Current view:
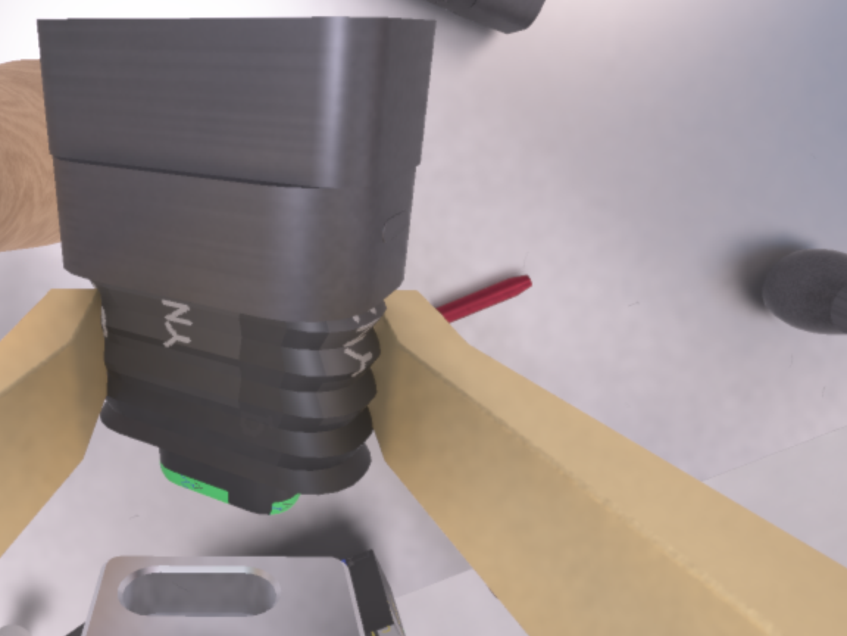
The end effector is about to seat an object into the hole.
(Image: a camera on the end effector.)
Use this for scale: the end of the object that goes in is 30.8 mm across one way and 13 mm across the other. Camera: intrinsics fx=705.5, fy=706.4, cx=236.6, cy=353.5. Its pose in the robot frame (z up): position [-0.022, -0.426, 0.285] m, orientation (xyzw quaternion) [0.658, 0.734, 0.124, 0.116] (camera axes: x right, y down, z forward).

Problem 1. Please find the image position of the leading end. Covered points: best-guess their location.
(228, 482)
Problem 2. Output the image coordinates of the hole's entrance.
(199, 589)
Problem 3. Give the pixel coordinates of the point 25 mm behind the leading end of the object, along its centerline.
(228, 370)
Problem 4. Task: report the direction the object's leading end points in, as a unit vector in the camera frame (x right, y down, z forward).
[-0.01, 0.91, 0.41]
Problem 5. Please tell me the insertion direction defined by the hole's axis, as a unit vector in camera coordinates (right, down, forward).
[-0.01, 0.94, 0.33]
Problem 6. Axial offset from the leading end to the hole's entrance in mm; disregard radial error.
24.1 mm
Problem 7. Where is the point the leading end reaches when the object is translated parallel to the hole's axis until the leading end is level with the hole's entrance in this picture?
(228, 582)
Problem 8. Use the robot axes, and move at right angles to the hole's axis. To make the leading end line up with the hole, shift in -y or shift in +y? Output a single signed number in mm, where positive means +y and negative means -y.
-5.9
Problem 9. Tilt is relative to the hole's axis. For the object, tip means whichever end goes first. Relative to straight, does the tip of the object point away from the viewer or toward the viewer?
away
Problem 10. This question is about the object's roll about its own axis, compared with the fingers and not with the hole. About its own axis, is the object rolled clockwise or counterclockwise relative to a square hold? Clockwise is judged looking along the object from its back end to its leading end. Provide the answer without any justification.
Clockwise
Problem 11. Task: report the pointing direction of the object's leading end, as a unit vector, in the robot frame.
[0.99, 0.10, -0.08]
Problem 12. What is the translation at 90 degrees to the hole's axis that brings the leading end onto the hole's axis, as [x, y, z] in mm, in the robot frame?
[0.6, -5.9, 2.4]
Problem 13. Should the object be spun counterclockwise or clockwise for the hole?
Counterclockwise
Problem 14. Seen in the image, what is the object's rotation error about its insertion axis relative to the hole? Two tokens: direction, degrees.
clockwise 31
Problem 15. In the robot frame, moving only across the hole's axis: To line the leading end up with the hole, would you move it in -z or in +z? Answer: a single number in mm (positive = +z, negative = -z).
2.4
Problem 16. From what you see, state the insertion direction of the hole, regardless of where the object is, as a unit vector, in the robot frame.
[1.00, 0.10, 0.00]
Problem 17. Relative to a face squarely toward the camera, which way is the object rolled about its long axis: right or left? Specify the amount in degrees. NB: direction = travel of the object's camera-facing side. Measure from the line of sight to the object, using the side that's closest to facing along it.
31° left
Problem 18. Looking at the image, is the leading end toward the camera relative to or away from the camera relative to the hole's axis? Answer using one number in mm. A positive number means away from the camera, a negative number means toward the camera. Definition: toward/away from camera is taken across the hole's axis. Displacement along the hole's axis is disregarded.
2.2
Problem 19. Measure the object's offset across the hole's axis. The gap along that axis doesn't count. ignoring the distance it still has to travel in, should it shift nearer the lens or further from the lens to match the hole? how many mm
nearer the lens, 2.2 mm
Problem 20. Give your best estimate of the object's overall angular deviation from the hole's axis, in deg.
5
